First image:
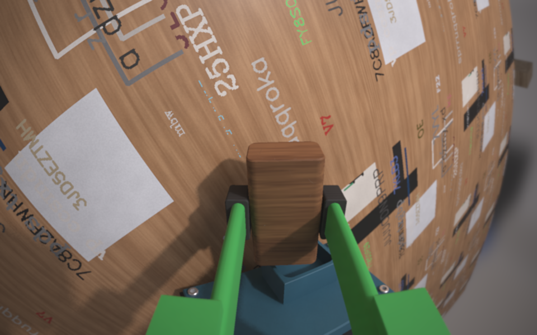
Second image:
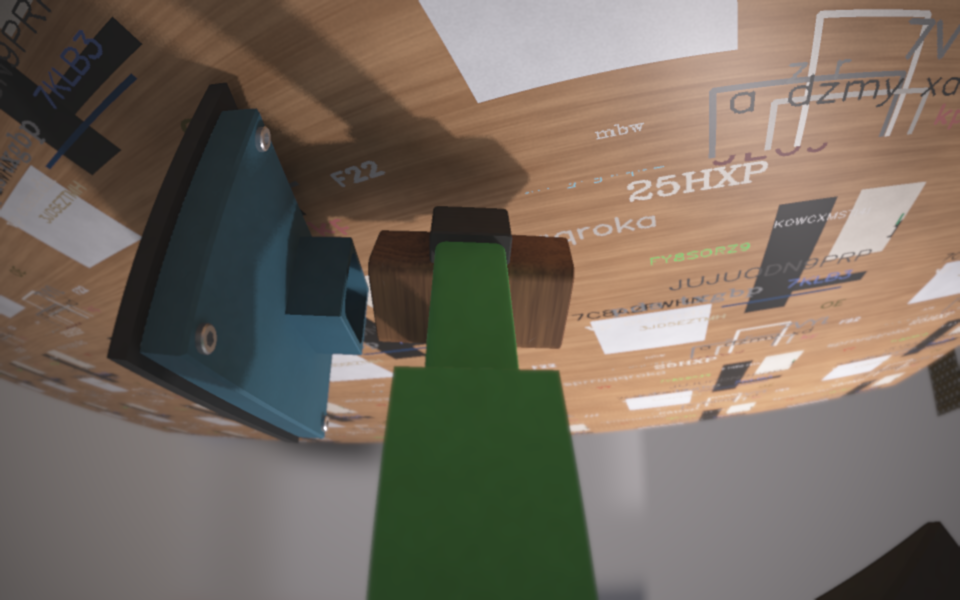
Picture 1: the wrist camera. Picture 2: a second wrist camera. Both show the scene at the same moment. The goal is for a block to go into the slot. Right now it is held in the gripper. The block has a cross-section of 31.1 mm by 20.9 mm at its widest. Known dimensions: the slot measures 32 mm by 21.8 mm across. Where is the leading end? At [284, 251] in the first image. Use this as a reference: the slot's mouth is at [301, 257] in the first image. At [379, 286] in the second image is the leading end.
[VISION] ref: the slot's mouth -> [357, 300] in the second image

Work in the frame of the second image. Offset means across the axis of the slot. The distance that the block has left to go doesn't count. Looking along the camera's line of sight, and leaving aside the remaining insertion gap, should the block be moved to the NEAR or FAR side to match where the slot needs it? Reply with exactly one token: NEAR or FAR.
FAR
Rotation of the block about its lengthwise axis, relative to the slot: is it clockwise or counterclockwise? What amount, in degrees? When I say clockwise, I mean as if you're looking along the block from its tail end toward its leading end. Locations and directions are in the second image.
clockwise, 27.2°
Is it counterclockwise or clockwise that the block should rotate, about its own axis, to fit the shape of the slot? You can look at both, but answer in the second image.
counterclockwise
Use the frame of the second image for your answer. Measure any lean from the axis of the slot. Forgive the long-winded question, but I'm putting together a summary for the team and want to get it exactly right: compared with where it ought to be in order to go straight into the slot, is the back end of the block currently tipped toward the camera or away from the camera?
Toward
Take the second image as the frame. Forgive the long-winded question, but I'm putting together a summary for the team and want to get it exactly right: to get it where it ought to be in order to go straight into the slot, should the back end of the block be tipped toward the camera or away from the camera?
Away
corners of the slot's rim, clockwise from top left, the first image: [266, 255], [313, 239], [335, 259], [286, 279]
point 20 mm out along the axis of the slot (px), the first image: [304, 228]
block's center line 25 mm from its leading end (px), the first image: [284, 212]
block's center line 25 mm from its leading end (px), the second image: [460, 289]
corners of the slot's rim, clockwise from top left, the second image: [352, 247], [367, 291], [361, 347], [343, 312]
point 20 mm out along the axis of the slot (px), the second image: [417, 302]
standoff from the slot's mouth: 8.9 mm
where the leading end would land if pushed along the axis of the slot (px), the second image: [351, 285]
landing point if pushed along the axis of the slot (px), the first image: [284, 263]
